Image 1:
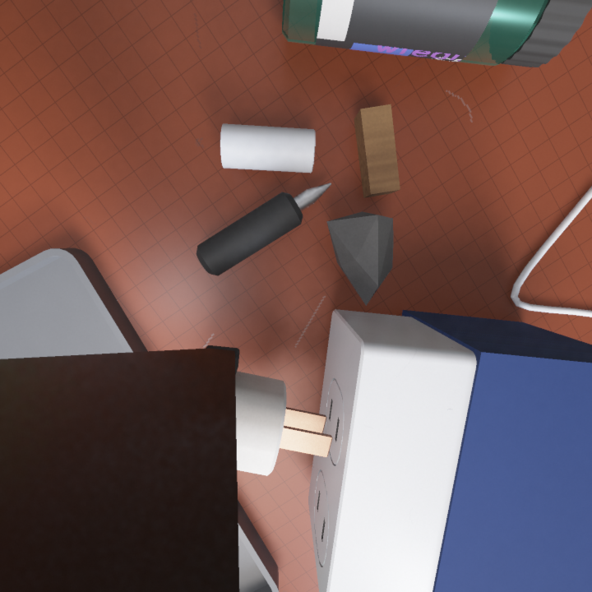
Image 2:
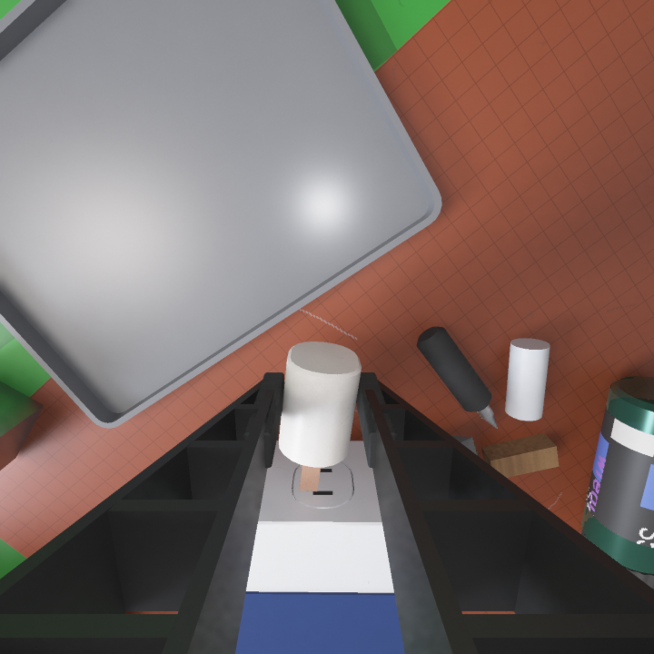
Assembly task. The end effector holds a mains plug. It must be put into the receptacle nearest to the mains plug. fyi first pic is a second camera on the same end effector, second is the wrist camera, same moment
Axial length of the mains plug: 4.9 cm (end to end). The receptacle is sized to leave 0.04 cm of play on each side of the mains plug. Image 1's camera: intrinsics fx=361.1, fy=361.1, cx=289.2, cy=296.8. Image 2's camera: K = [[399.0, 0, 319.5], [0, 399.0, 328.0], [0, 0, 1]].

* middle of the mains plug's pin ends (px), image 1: (327,435)
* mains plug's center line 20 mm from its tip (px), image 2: (314,431)
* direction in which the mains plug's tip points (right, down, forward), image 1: [0.97, 0.22, 0.07]
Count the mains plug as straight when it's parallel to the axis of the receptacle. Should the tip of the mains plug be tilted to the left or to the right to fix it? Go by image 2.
The tip should be tilted to the right.
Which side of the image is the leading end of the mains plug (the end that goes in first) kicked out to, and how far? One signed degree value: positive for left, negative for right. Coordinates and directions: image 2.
7°
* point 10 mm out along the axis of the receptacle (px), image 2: (323,458)
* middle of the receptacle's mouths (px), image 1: (333,419)
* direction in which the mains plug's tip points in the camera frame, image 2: [-0.12, 0.95, 0.29]
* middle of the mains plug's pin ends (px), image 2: (308,478)
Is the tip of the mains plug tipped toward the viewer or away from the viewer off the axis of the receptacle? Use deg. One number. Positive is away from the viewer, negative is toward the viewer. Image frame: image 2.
0
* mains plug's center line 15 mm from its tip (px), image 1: (280,425)
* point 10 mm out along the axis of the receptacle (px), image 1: (301,416)
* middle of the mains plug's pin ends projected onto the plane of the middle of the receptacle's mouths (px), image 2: (308,481)
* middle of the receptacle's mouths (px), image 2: (323,481)
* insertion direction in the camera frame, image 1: [0.99, 0.10, 0.05]
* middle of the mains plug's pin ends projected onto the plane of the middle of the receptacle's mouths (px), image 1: (331,435)
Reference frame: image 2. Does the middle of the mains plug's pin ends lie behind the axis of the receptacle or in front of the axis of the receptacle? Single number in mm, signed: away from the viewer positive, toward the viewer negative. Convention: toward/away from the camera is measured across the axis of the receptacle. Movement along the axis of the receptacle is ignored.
-0.3
